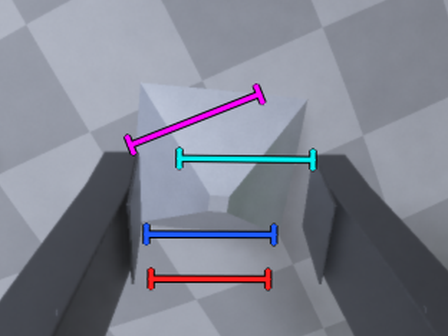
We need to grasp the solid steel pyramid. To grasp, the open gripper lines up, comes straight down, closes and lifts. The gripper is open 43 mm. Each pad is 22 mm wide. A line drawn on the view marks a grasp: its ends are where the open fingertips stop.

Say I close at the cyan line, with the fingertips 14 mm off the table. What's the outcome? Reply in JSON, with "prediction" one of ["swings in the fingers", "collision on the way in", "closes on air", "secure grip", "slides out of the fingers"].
{"prediction": "collision on the way in"}
